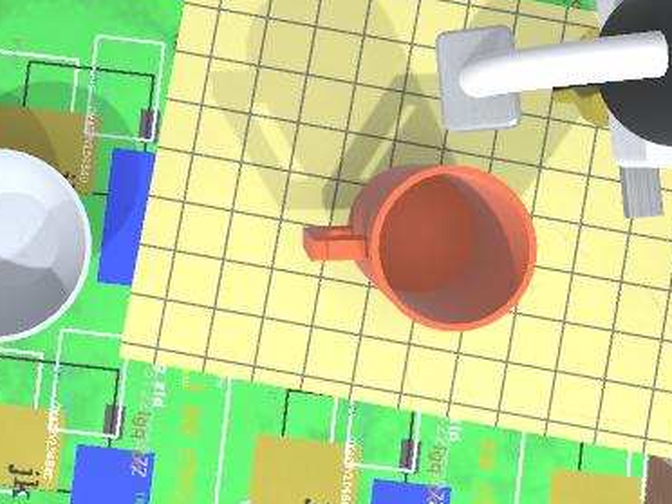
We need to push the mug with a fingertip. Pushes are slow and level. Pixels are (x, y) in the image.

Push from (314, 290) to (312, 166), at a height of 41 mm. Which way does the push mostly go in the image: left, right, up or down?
up

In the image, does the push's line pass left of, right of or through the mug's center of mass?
Left of it

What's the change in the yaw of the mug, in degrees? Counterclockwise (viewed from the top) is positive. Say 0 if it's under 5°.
-50
